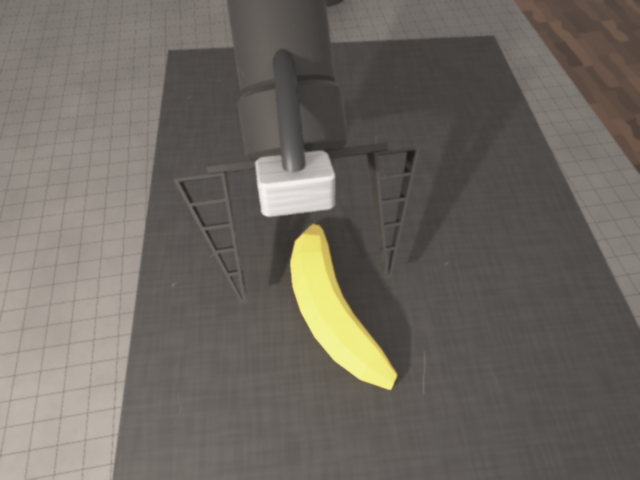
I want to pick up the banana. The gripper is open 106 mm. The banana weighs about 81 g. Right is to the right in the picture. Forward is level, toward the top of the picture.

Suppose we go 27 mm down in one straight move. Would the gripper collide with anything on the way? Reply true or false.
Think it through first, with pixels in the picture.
Path of the gripper's tip: (317, 289) to (316, 304)
Height above the table: 20 mm to -7 mm
After 19 mm, a finger hits the table at (248, 310).
Answer: true
